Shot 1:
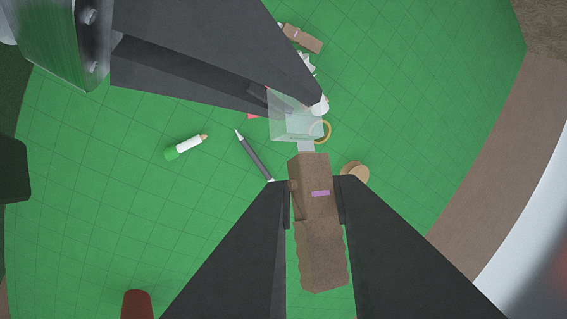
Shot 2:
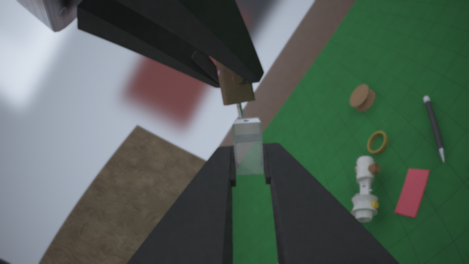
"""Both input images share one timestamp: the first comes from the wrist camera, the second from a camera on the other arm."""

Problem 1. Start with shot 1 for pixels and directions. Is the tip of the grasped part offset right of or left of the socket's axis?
Right

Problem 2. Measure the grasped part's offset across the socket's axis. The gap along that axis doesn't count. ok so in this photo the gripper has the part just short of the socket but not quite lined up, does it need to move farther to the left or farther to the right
farther to the left

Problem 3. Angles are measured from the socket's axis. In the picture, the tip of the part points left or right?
left

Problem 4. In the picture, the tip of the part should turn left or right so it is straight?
right

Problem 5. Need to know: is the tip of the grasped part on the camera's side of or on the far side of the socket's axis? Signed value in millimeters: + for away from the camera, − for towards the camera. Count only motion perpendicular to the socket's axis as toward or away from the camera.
-0.7

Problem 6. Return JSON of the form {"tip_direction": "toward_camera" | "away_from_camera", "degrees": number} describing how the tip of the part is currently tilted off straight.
{"tip_direction": "away_from_camera", "degrees": 4.6}

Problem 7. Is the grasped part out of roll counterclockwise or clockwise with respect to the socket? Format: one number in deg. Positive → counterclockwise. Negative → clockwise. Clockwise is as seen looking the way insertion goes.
11.7
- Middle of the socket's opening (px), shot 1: (297, 138)
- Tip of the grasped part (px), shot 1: (304, 140)
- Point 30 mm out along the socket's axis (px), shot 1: (303, 210)
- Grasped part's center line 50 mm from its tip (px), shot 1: (322, 261)
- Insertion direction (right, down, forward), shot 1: [-0.08, -0.99, 0.14]
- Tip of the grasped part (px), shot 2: (241, 117)
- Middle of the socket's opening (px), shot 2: (246, 120)
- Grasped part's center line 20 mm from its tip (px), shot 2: (233, 76)
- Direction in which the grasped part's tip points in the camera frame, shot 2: [0.18, 0.97, 0.15]
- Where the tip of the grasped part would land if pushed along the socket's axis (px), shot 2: (241, 120)
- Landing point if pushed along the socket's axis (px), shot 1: (304, 137)

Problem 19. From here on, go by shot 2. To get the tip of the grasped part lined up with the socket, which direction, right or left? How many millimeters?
Right, 2.3 mm

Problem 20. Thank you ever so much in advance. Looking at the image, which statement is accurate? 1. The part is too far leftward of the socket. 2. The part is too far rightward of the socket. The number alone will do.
1
